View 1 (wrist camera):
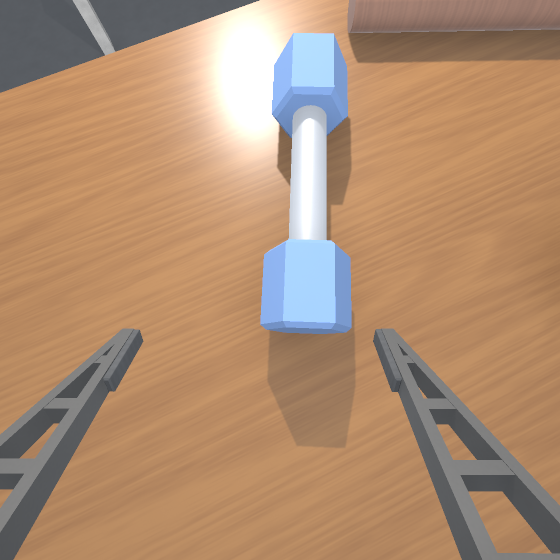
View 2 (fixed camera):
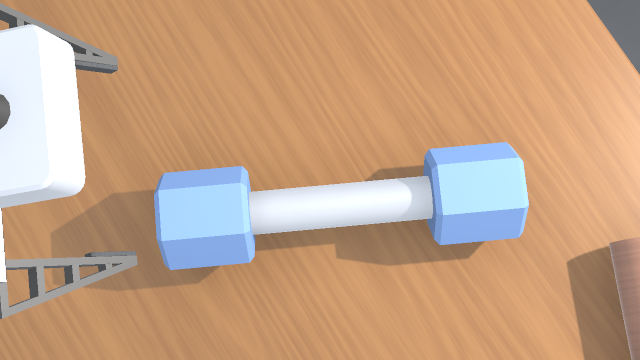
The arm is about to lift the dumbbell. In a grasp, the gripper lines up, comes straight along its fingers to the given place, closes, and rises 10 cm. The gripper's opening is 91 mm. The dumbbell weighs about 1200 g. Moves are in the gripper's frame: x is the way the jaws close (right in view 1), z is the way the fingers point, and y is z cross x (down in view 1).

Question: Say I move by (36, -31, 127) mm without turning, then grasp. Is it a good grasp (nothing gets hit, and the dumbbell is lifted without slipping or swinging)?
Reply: Yes.

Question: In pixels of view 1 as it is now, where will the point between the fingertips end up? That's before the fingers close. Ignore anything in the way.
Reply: (320, 177)
